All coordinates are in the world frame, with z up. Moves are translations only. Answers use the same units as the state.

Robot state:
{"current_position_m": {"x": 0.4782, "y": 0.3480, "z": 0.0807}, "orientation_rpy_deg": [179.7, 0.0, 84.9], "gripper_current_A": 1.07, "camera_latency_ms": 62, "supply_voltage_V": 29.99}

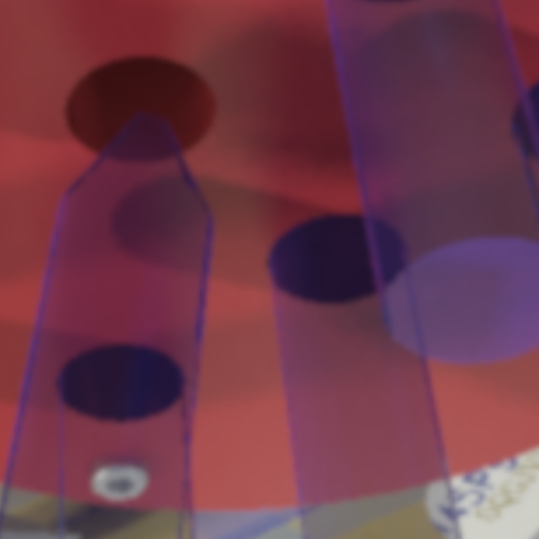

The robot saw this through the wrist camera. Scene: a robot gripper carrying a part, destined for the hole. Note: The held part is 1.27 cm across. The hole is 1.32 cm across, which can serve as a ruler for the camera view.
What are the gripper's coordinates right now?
{"x": 0.4782, "y": 0.3480, "z": 0.0807}
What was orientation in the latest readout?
[179.7, 0.0, 84.9]
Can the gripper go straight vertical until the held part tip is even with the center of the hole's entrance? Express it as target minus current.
{"x": 0.0000, "y": 0.0000, "z": -0.0019}
